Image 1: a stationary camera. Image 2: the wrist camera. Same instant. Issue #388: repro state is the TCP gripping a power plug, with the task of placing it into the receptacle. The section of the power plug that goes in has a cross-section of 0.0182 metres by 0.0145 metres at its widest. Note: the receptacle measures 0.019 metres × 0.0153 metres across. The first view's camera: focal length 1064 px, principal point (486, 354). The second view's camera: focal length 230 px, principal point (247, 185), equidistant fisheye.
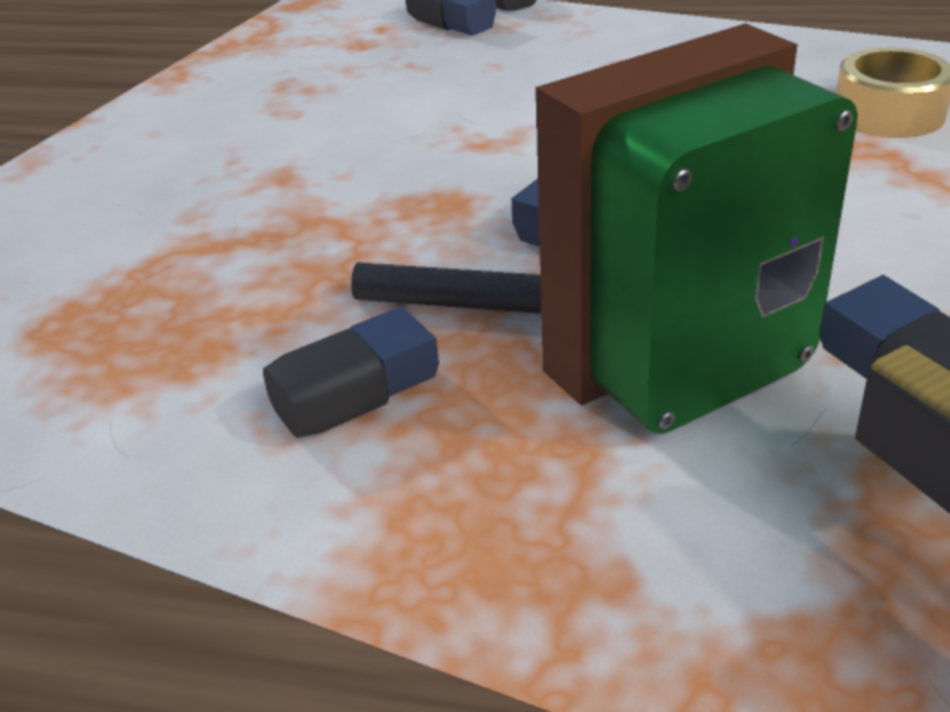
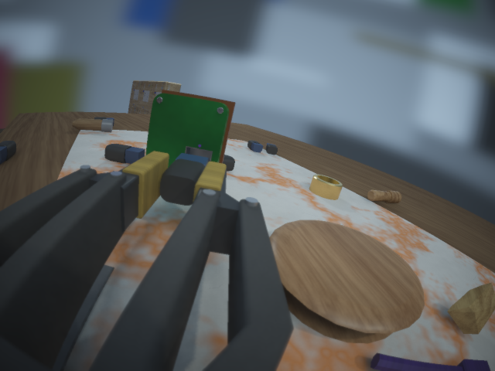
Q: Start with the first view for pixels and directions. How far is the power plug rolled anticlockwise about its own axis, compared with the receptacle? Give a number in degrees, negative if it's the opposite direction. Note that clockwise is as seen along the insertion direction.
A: 1
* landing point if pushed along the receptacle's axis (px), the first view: (790, 277)
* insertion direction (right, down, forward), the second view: [-0.02, -0.34, 0.94]
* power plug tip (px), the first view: (847, 313)
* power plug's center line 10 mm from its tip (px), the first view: (882, 336)
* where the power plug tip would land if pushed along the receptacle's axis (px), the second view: (198, 159)
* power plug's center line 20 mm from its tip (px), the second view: (187, 175)
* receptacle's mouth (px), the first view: (787, 279)
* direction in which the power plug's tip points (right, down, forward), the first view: [-0.53, -0.53, 0.66]
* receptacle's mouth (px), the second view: (197, 159)
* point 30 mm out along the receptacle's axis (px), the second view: (188, 170)

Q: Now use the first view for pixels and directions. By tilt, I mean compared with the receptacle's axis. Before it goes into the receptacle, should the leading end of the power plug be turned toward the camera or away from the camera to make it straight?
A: away

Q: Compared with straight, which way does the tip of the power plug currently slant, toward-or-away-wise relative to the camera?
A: Toward the camera
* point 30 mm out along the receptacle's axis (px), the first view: (886, 340)
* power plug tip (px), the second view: (193, 165)
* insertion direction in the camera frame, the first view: [-0.52, -0.50, 0.70]
